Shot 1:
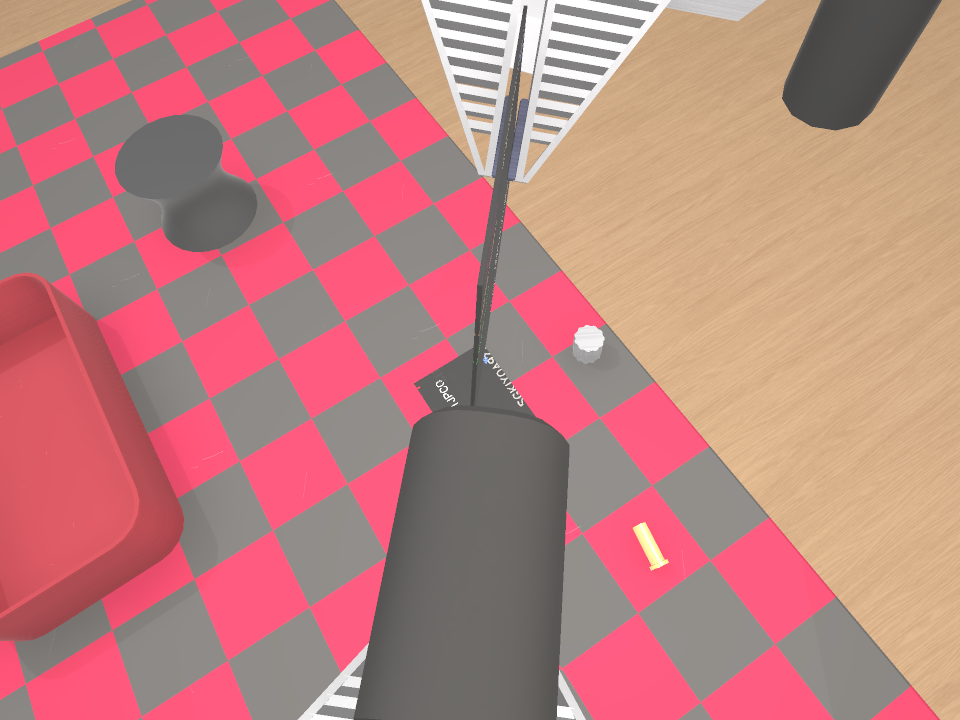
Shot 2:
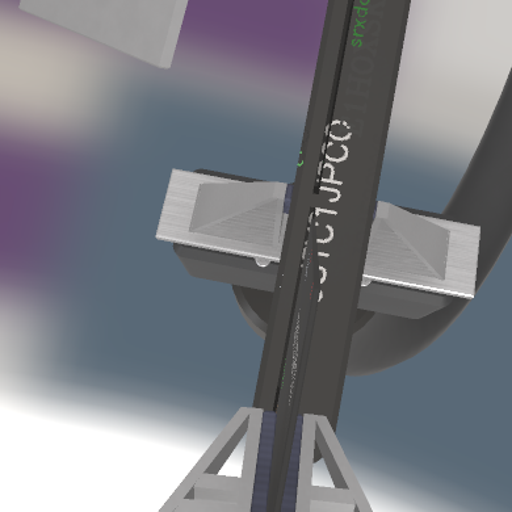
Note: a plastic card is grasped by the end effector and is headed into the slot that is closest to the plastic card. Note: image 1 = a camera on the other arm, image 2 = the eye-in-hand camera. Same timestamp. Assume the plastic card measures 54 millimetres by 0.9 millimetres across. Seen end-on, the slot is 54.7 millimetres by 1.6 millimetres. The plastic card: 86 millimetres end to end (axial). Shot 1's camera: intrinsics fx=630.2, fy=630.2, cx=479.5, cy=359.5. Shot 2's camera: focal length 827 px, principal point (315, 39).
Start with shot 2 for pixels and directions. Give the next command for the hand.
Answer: It's lined up and straight, so guide it straight in.
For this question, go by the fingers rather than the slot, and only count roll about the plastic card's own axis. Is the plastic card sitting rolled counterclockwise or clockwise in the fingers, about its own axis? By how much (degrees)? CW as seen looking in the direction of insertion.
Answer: Clockwise, 4°
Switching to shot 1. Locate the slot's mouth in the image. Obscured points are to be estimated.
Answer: (454, 499)
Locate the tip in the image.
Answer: (474, 374)
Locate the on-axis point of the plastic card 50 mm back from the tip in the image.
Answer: (501, 198)
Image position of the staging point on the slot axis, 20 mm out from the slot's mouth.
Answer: (469, 399)
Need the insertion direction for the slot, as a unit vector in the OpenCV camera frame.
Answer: [-0.12, 0.83, -0.55]
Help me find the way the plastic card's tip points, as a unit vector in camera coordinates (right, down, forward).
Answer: [-0.12, 0.83, -0.55]
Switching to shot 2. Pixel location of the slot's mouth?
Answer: (293, 316)
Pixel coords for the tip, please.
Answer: (291, 341)
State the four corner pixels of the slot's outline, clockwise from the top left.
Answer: (309, 209), (315, 211), (276, 425), (270, 424)
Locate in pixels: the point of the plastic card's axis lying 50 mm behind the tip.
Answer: (284, 417)
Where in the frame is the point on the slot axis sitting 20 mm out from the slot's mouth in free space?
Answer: (291, 335)
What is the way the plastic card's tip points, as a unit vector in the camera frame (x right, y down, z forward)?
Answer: [-0.01, 0.12, 0.99]
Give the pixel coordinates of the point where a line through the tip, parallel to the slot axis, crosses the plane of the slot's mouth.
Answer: (293, 316)
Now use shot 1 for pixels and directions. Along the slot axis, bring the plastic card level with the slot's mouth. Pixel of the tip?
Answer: (455, 499)
